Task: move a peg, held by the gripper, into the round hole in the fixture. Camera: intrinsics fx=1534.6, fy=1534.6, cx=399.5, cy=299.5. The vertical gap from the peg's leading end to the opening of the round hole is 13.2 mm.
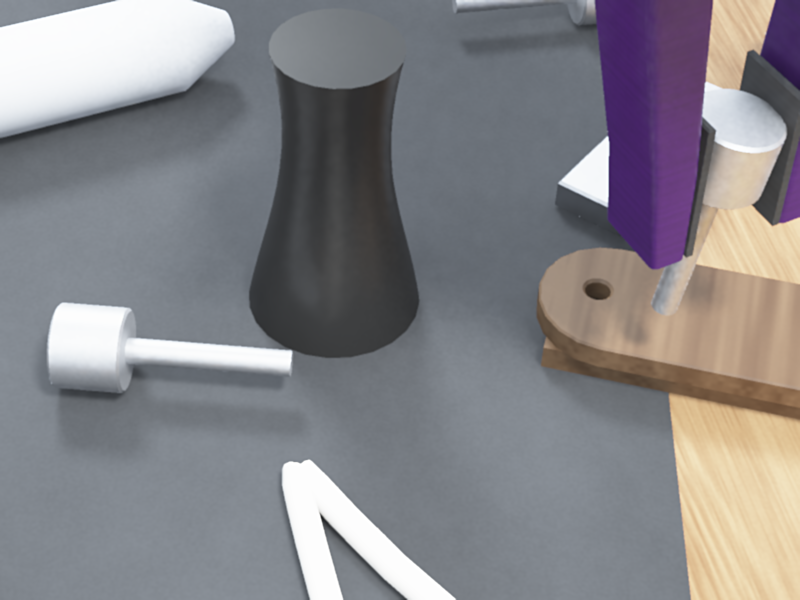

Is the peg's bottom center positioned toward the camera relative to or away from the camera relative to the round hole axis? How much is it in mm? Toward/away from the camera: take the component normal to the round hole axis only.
15 mm toward
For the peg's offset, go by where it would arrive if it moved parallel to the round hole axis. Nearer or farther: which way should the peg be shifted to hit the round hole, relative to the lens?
Farther
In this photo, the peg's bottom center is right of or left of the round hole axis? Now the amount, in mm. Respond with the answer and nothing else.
13 mm right
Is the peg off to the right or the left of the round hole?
It's off to the right.
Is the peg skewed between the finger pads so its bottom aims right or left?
Left
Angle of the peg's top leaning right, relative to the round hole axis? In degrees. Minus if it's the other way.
6.8
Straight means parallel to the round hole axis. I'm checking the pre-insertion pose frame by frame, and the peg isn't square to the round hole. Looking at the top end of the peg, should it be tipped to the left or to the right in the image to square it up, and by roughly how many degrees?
To the left, about 6.8°
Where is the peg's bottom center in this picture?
(664, 305)
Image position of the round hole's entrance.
(598, 289)
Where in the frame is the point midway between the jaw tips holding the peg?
(707, 215)
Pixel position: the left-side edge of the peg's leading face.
(651, 302)
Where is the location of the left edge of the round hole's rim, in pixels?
(585, 286)
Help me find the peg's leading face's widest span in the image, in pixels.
27
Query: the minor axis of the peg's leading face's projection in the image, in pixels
18
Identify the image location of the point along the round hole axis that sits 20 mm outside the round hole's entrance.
(612, 211)
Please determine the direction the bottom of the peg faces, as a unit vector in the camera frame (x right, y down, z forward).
[-0.16, 0.69, 0.70]
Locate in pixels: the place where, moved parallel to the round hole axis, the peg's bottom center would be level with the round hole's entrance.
(652, 356)
